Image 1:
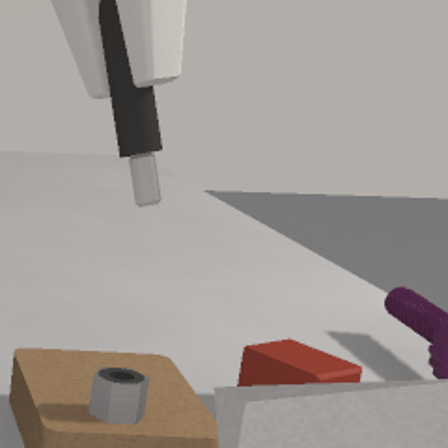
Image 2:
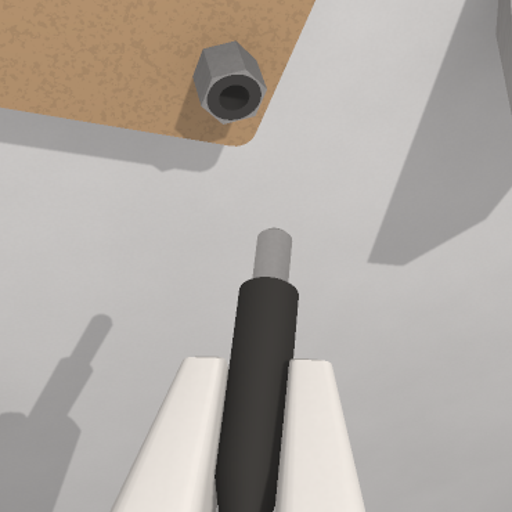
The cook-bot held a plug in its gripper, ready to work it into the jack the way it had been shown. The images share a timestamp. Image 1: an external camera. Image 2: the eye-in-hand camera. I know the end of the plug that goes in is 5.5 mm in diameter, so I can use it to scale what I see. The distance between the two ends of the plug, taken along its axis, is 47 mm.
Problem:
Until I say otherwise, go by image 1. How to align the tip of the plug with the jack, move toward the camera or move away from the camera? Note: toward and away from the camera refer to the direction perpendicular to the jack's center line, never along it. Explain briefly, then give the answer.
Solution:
Image 1: leading end at (149,205), jack at (121,375)
Image 2: leading end at (275,235), jack at (234,97)
Let g be the gap along the axis, d the offset away from image 1's camera, and s the offset to the right in image 1
s ≈ 0.9 mm
In image 1 it looks 36.6 mm out along the axis: 0.95 g + 0.32 d = 36.6
In image 2 it looks 22.0 mm out along the axis: 0.62 g - 0.59 d - 0.52 s = 22.0
Solving: g = 37.9 mm, d = 1.8 mm
Answer: toward

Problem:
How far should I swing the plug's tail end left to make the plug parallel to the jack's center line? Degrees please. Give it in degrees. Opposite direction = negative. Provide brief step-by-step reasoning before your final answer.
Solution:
Leading end at (149,205)
30 mm back along its center line: (127,63)
If it were straight, that would be at (169,60)
The difference has a component of 41.3 px left
At about 4.89 px/mm, that's 41.3 / 4.89 = 8.4 mm
Its tail end leans asin(8.4 / 30) = 16° that way, so its leading end points right
Answer: -16

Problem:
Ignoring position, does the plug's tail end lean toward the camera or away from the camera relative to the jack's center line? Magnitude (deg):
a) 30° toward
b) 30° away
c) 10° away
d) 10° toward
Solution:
c
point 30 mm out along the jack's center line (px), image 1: (139,243)
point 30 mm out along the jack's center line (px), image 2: (270,207)
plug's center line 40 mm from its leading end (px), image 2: (248,477)
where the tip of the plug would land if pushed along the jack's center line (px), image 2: (228,90)
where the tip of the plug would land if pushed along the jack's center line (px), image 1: (125,373)
